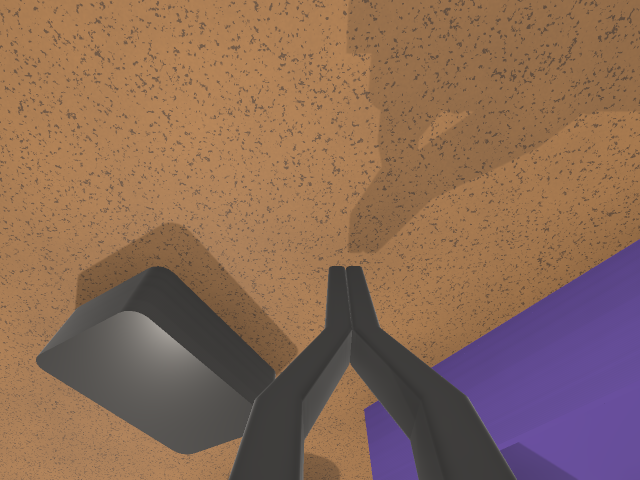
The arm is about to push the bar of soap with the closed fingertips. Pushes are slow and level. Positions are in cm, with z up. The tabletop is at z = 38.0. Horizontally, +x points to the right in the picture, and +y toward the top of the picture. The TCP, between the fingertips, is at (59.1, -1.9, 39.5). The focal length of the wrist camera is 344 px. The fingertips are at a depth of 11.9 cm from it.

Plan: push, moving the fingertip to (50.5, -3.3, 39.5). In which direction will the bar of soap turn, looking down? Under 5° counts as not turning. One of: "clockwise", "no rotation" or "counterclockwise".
counterclockwise

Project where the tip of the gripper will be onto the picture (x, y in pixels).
(107, 317)

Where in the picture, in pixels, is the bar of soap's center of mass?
(173, 369)

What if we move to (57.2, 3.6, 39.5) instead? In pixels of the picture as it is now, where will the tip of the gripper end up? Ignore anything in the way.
(282, 125)

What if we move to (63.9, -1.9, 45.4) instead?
(600, 472)

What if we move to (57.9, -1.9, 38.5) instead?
(309, 268)
